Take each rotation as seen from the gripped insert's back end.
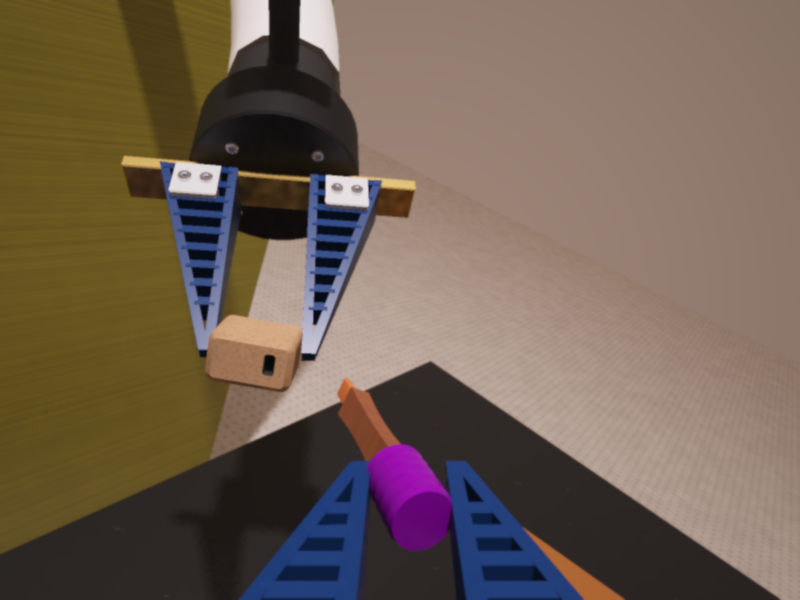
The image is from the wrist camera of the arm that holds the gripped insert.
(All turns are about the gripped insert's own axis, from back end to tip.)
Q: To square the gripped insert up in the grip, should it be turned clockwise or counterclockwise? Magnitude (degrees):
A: Counterclockwise, 28°
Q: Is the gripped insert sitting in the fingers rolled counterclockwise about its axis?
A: No
